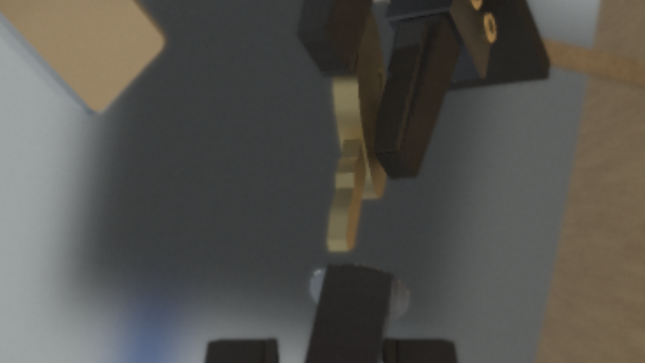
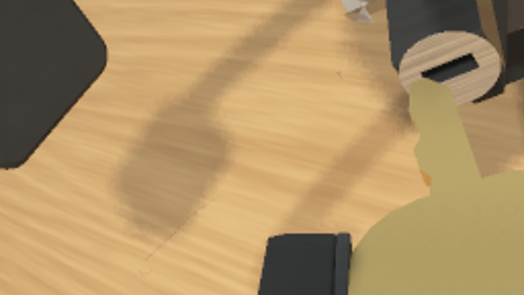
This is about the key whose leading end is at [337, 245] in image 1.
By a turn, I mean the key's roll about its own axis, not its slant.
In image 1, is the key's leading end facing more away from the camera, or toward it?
toward

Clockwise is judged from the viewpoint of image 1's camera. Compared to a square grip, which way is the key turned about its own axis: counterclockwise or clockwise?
clockwise
